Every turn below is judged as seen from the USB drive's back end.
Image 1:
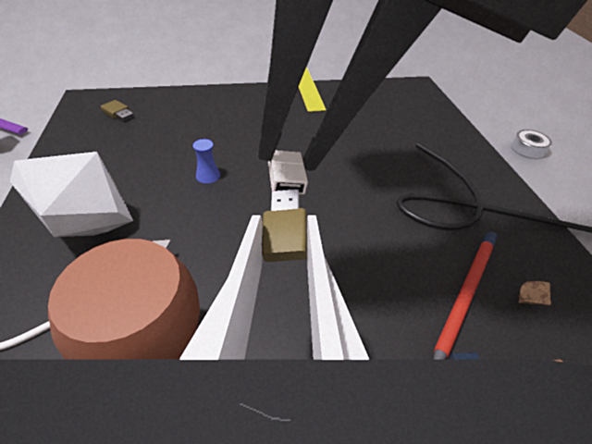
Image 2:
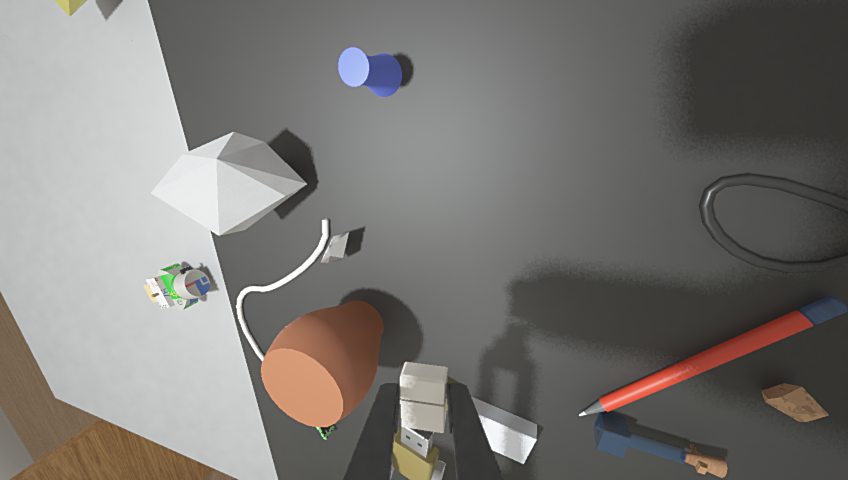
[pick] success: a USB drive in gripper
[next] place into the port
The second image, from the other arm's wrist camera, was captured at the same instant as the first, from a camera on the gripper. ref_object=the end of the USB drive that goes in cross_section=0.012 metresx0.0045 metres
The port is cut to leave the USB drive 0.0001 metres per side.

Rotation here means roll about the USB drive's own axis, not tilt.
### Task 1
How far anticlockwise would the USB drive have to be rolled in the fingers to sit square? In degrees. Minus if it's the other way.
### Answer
-8
